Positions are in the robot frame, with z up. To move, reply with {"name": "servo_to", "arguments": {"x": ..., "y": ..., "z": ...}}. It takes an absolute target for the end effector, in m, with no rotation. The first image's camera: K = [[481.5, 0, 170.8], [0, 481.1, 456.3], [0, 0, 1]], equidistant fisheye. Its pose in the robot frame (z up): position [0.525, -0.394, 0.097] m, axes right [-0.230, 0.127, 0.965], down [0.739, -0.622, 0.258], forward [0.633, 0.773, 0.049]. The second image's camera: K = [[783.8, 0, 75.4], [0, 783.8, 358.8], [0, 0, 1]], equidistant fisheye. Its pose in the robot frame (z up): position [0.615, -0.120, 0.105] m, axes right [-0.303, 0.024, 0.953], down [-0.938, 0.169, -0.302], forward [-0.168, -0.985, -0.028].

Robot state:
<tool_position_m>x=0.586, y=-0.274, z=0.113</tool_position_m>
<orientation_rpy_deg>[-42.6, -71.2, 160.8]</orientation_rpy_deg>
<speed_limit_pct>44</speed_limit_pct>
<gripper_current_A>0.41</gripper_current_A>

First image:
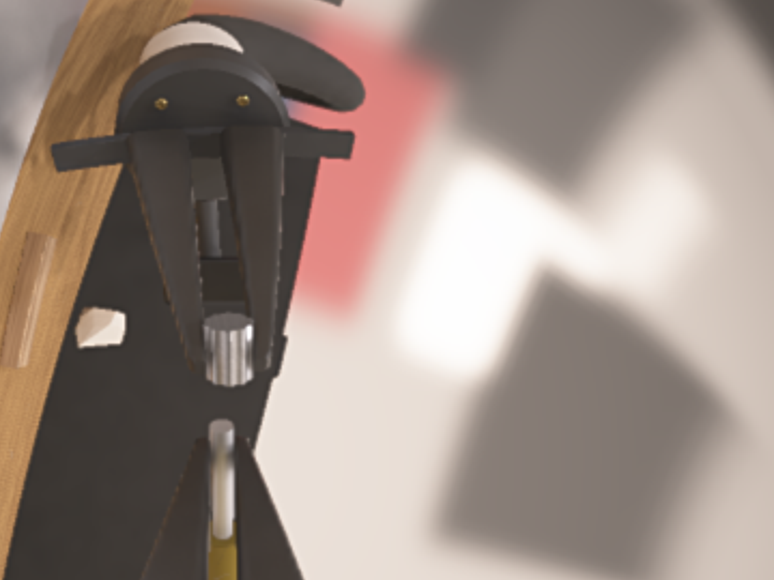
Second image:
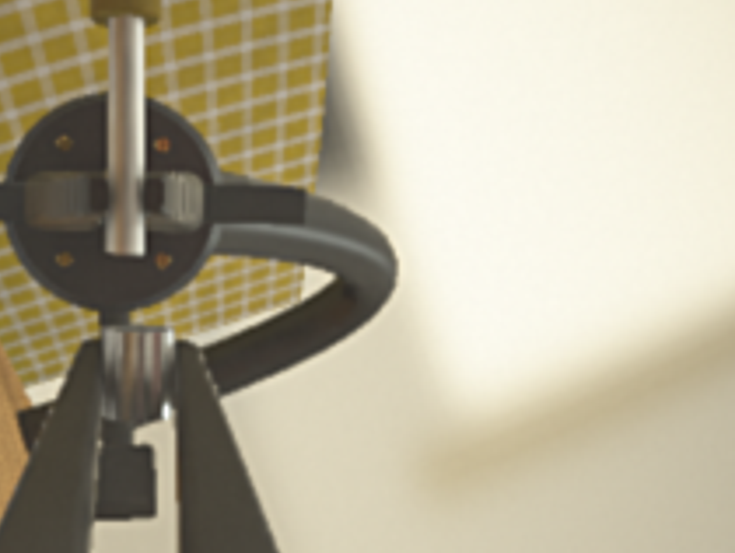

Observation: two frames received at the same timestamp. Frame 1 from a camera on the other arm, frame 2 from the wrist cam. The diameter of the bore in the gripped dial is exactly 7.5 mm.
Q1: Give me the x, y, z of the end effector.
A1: x=0.586, y=-0.274, z=0.113

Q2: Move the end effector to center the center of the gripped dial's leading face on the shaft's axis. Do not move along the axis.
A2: {"name": "servo_to", "arguments": {"x": 0.587, "y": -0.280, "z": 0.111}}

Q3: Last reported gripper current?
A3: 0.41 A
